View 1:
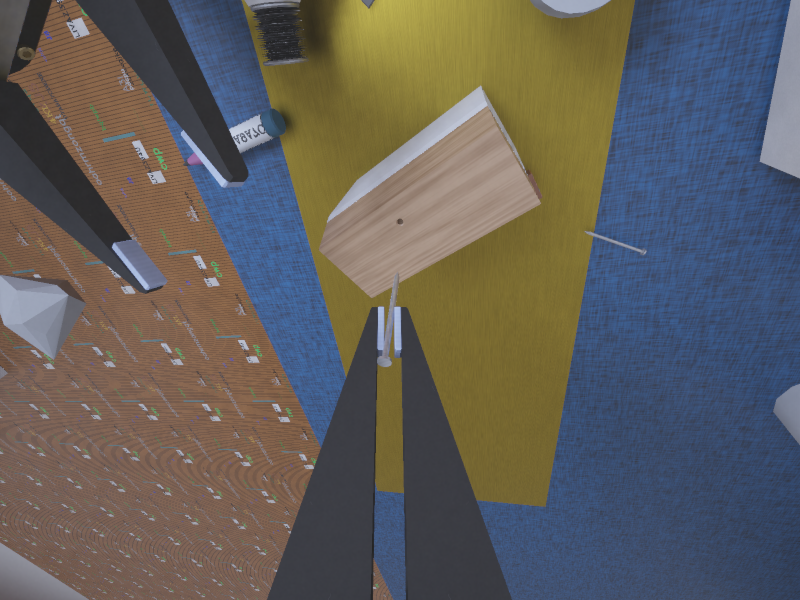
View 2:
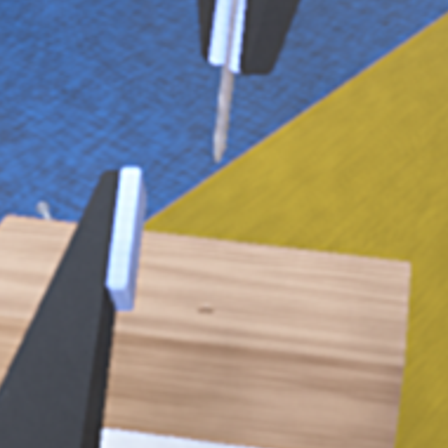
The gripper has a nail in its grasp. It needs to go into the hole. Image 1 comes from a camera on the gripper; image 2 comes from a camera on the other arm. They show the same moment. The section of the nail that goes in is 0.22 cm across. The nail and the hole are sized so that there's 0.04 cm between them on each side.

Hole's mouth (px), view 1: (400, 222)
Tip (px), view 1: (397, 271)
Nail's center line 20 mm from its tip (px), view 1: (392, 308)
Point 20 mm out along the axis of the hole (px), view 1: (399, 247)
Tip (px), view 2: (217, 162)
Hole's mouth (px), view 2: (205, 308)
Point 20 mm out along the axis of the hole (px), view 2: (208, 226)
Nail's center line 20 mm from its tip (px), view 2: (228, 70)
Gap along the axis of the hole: 34.2 mm
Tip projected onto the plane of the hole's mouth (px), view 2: (212, 306)
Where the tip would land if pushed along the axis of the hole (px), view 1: (400, 225)
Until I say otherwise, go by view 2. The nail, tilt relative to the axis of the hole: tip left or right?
Left
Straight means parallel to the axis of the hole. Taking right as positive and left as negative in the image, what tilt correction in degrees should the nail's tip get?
4°
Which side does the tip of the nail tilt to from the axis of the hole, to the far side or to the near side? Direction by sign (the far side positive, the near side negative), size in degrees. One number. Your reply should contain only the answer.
+1
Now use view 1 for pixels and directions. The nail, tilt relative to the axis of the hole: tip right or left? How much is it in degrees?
Right, 4°
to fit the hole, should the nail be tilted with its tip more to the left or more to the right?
left
